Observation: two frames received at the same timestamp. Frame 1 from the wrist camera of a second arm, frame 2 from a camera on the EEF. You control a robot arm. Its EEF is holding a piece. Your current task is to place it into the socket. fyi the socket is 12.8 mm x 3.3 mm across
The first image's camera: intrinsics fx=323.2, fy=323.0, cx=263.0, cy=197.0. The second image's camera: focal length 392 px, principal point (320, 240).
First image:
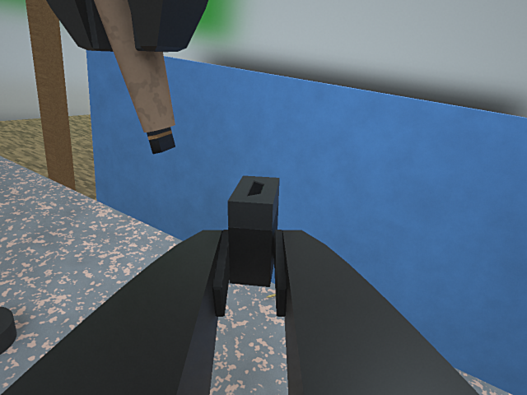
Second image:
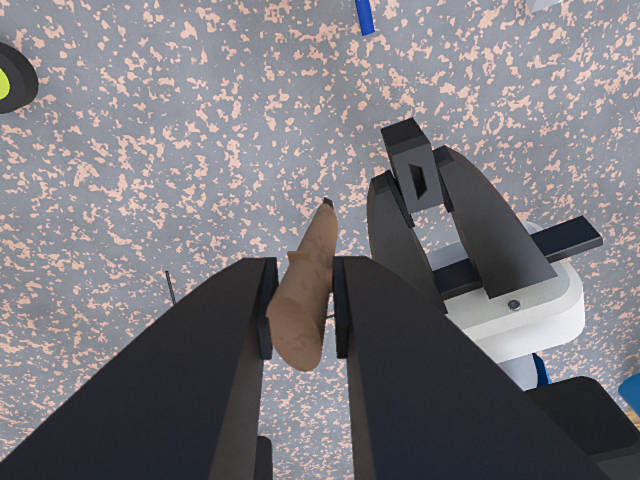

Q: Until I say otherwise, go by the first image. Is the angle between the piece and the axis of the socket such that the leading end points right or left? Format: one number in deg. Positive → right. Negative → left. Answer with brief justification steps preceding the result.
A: Leading end at (166, 150)
30 mm back along its center line: (137, 42)
If it were straight, that would be at (155, 39)
The difference has a component of 20.2 px left
At about 3.87 px/mm, that's 20.2 / 3.87 = 5.2 mm
Its back end leans asin(5.2 / 30) = 10° that way, so its leading end points right
Answer: 10

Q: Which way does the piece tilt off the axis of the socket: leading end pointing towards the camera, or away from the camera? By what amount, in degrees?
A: Towards, 4°

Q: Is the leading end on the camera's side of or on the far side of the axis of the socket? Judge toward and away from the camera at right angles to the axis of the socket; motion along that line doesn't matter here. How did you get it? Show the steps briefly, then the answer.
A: The first image: leading end at (166, 150), socket at (256, 188)
The second image: leading end at (330, 210), socket at (419, 180)
Let g be the gap along the axis, d the offset away from the first image's camera, and s the offset to the right in the first image
s ≈ -25.9 mm
In the first image it looks 11.2 mm out along the axis: 0.94 g + 0.34 d + 0.05 s = 11.2
In the second image it looks -4.2 mm out along the axis: 0.48 g - 0.87 d - 0.09 s = -4.2
Solving: g = 8.8 mm, d = 12.4 mm
Answer: Far side

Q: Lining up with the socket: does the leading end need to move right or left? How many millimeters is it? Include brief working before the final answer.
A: Leading end at (166, 150), socket at (256, 188)
Gap along the axis ≈ 8.8 mm
Pushed straight in, it lands at (168, 177)
Its miss has a component of 87.0 px left
Scale that way ≈ 3.36 px/mm
Offset = 87.0 / 3.36 = 25.9 mm
Answer: Right, 25.9 mm

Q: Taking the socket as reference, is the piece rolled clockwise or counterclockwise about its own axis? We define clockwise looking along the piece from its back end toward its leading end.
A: Clockwise

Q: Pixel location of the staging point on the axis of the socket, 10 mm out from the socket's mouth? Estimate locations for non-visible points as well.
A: (256, 154)

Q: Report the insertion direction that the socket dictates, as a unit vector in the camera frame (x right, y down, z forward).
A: [-0.02, 0.93, 0.37]

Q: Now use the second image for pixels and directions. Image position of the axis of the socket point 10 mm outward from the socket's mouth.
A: (426, 195)

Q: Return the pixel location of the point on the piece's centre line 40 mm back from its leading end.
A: (303, 304)

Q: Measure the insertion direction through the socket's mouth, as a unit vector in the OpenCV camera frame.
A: [-0.01, -0.55, 0.83]

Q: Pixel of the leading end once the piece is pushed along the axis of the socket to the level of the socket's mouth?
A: (329, 197)

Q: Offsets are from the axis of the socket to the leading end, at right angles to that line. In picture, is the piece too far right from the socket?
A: No

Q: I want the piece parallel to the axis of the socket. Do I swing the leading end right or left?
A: Left

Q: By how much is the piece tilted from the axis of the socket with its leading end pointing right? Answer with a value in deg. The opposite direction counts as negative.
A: 11
